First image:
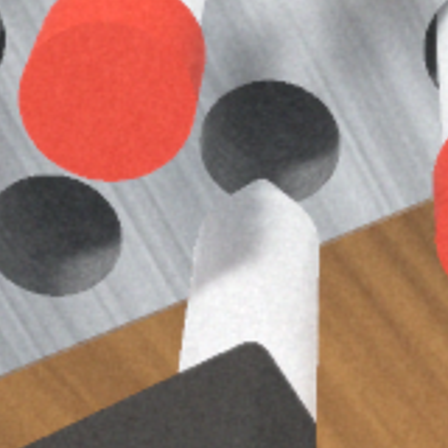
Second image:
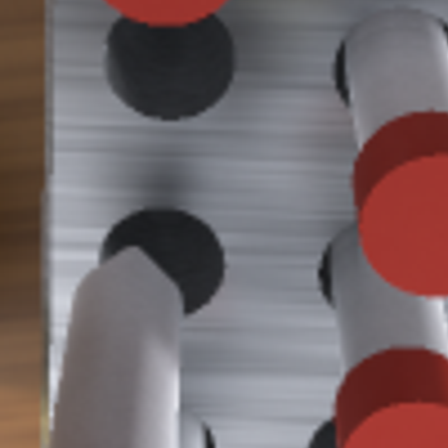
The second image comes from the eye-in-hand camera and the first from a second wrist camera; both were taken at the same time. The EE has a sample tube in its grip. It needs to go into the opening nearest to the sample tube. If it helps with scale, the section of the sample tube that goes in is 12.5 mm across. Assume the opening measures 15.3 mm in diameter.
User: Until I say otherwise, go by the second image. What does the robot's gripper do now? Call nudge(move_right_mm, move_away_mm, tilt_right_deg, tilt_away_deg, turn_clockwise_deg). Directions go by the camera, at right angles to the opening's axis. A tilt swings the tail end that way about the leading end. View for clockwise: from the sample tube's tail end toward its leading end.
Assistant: nudge(3.5, 2.3, 0, -1, 0)
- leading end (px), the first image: (261, 192)
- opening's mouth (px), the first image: (270, 144)
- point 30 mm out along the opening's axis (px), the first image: (253, 294)
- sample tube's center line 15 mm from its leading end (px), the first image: (256, 265)
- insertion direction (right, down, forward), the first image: [0.00, -0.34, 0.94]
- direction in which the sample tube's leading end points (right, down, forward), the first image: [-0.02, -0.33, 0.94]
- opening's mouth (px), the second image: (161, 264)
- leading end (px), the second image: (133, 258)
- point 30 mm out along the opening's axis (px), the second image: (151, 405)
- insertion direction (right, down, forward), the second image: [0.00, -0.34, 0.94]
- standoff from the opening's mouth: 3.2 mm
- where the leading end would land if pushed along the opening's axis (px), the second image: (134, 245)
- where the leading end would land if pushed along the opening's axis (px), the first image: (263, 177)
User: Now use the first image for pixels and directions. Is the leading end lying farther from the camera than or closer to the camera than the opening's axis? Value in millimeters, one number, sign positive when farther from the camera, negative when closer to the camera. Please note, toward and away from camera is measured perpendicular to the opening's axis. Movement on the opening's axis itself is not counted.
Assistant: +4.1
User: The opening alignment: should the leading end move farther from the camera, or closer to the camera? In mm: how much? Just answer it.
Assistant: 4.1 mm closer
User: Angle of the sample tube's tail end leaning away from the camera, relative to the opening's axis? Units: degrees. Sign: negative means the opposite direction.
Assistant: -1
